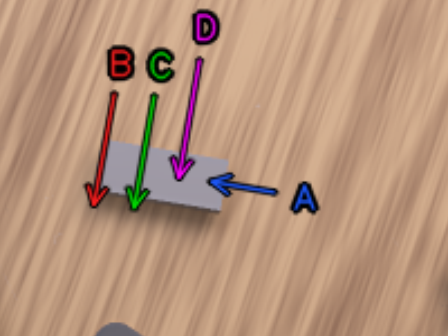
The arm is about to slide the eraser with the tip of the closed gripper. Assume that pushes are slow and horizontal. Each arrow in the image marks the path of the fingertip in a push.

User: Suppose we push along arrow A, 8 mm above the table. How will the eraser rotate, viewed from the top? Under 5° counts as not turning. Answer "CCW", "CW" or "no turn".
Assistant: no turn
